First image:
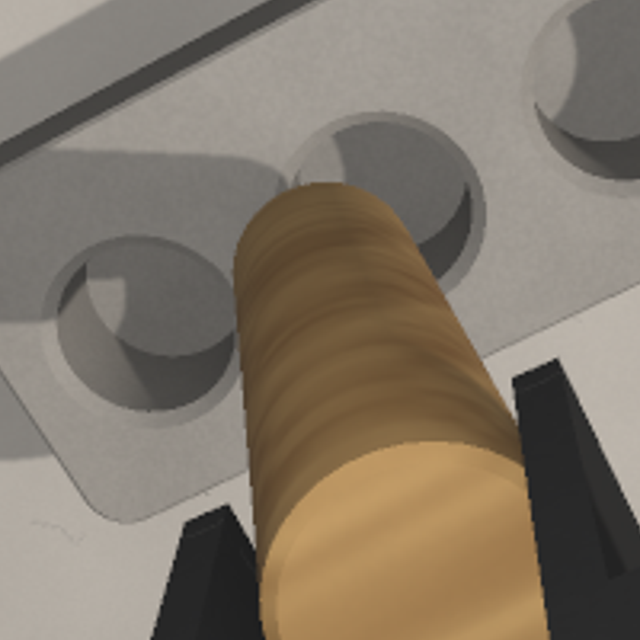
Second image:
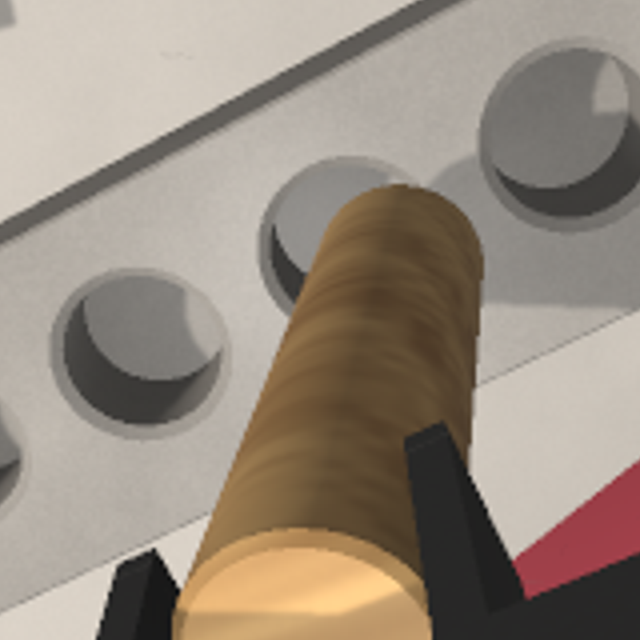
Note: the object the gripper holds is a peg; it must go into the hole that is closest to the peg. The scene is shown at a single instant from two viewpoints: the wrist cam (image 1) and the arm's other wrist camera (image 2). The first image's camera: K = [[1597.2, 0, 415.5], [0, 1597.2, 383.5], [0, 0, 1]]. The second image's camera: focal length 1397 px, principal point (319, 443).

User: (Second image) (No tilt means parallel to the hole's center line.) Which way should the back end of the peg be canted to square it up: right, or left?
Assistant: It should be canted right.
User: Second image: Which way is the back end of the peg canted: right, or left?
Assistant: It's canted left.
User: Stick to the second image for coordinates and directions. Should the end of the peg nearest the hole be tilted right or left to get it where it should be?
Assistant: left
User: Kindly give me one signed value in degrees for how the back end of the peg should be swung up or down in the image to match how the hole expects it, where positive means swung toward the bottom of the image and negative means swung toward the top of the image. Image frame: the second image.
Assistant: -4°
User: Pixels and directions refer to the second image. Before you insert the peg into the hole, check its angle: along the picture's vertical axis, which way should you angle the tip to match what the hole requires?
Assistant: Down
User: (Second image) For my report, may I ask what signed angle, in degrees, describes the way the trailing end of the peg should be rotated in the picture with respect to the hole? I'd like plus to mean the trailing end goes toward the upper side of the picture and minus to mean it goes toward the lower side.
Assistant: +4°
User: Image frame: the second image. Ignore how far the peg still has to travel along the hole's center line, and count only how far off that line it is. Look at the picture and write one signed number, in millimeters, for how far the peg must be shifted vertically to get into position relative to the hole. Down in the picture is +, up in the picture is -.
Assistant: +2.1 mm
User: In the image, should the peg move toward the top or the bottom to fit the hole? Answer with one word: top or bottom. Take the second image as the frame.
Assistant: bottom
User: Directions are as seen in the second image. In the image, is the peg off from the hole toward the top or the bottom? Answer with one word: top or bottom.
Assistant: top
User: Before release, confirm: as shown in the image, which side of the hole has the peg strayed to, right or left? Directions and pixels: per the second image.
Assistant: Right
